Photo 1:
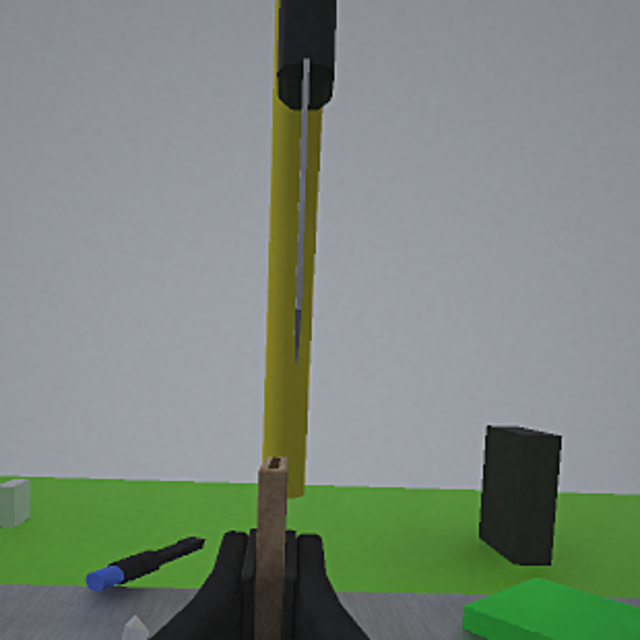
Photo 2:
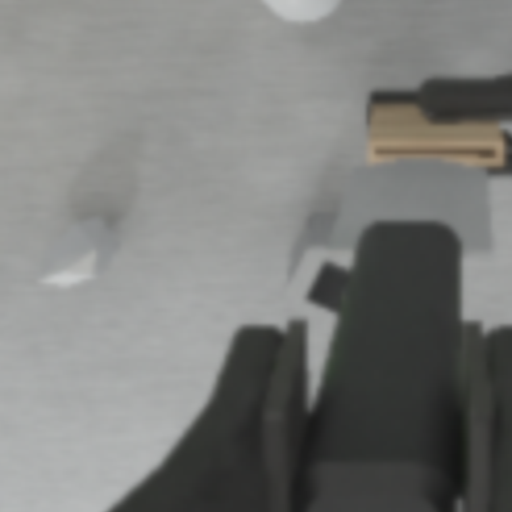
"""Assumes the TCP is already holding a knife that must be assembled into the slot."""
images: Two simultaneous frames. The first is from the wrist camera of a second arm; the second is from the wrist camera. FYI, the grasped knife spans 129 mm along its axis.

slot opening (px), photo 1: [275, 462]
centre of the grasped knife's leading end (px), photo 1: [296, 360]
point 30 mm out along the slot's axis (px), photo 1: [279, 314]
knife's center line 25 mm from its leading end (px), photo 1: [300, 240]
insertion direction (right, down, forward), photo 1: [-0.03, 1.00, 0.04]
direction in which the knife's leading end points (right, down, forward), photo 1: [-0.03, 1.00, 0.00]
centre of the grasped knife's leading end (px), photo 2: [422, 160]
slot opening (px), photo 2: [435, 152]
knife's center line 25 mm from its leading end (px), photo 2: [417, 196]
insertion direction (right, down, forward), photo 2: [-0.01, -0.22, 0.98]
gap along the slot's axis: 21.2 mm
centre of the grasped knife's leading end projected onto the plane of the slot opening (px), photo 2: [422, 134]
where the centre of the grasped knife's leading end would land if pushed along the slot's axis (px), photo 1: [293, 462]
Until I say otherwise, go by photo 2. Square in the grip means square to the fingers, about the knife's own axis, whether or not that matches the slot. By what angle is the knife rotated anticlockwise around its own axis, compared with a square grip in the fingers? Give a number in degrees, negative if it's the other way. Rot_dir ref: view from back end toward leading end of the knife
0
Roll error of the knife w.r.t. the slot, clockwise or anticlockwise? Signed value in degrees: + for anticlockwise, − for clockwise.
0
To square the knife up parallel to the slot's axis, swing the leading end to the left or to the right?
left
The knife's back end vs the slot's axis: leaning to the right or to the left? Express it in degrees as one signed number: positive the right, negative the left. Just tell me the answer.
-2
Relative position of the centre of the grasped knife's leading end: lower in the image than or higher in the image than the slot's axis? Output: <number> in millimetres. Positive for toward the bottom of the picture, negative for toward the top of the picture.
-3.8
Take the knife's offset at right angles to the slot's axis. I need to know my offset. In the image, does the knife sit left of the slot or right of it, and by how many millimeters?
Left of it, 2.9 mm
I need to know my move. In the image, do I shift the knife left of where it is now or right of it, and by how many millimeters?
Right of it, 2.9 mm
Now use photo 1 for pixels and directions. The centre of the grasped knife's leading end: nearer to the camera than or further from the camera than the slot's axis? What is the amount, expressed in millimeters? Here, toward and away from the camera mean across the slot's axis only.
2.9 mm further
